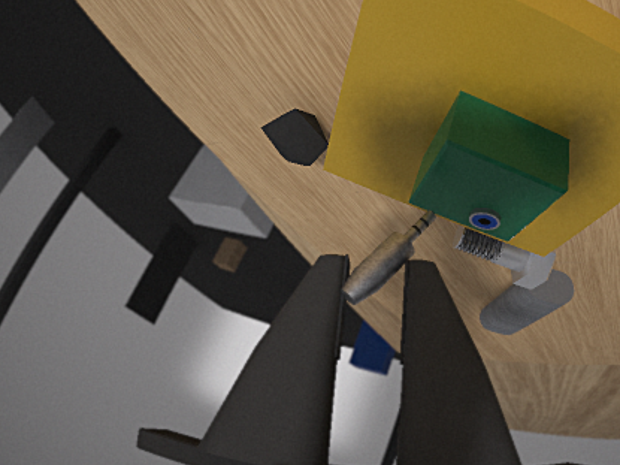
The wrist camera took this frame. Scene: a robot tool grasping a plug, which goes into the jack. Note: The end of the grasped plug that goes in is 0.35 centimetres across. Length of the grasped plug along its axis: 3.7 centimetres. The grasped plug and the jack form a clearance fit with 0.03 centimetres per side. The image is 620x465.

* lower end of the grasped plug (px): (432, 213)
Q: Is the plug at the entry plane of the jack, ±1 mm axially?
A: no
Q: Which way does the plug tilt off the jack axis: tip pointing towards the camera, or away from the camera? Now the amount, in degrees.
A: 6.0° away
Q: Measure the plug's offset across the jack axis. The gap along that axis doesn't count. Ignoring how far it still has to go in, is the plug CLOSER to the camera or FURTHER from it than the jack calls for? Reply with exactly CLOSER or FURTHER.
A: CLOSER
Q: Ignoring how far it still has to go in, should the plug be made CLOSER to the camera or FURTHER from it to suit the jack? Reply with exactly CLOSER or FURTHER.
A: FURTHER
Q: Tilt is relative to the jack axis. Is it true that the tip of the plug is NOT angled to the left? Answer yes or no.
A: yes
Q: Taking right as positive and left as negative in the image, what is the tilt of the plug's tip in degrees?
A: 23.6°
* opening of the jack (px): (484, 221)
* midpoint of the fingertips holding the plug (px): (377, 261)
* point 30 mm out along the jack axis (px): (465, 308)
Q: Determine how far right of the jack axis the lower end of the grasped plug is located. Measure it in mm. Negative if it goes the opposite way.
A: -16
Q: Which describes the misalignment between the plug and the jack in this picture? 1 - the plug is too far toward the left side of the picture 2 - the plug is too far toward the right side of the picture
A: 1
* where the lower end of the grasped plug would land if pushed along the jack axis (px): (437, 198)
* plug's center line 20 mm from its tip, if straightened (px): (415, 273)
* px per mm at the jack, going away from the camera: 1.6
